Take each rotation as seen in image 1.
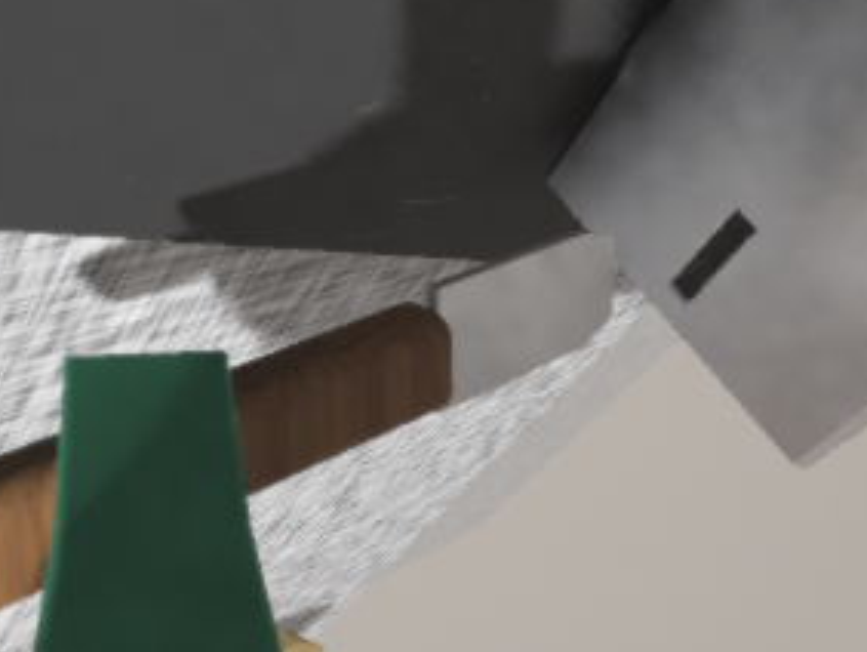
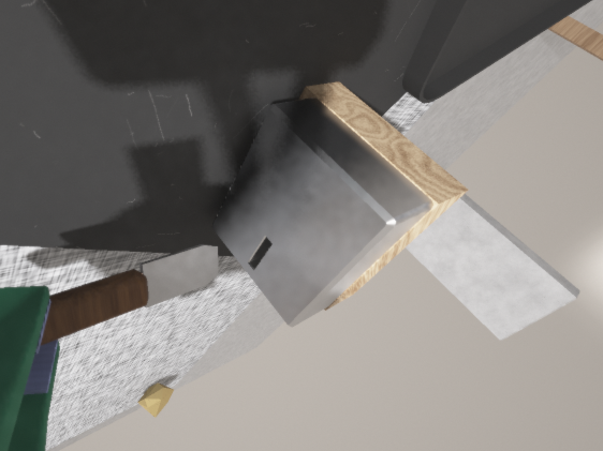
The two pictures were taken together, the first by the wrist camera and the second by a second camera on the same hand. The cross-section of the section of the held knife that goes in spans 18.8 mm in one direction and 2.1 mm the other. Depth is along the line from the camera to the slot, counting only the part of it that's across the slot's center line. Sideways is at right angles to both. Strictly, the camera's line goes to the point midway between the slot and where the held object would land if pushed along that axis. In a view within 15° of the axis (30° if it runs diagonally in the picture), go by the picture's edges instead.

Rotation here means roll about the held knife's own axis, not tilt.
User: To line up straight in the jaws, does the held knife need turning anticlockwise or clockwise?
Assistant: Clockwise
